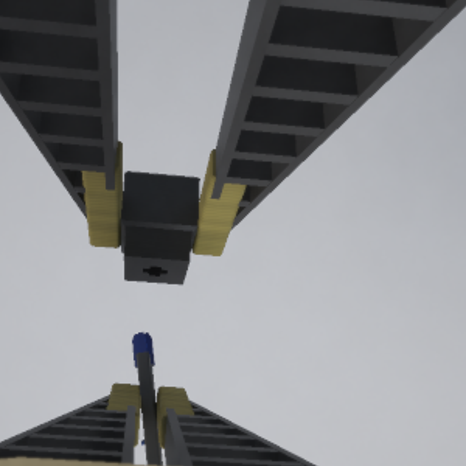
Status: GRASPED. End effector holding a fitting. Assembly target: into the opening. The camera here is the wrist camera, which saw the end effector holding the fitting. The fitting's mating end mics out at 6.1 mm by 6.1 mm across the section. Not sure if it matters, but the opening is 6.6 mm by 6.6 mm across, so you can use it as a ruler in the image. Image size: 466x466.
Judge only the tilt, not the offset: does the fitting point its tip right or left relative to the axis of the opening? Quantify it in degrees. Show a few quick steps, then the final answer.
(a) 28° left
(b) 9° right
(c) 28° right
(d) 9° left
Tip at (141,334)
30 mm back along its center line: (151,431)
If it were straight, that would be at (134,432)
The difference has a component of 16.7 px right
At about 3.43 px/mm, that's 16.7 / 3.43 = 4.9 mm
Its tail end leans asin(4.9 / 30) = 9° that way, so its tip points left
So: d

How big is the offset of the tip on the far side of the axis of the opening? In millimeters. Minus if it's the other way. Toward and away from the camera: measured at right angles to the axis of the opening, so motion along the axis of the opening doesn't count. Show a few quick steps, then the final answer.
Tip at (141,334), opening at (155,271)
Gap along the axis ≈ 11.1 mm
Pushed straight in, it lands at (144,300)
Its miss has a component of 29.3 px to the far side
Scale that way ≈ 1.22 px/mm
Offset = 29.3 / 1.22 = 24.0 mm
So: +24.0
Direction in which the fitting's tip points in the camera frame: [-0.11, -0.95, 0.30]
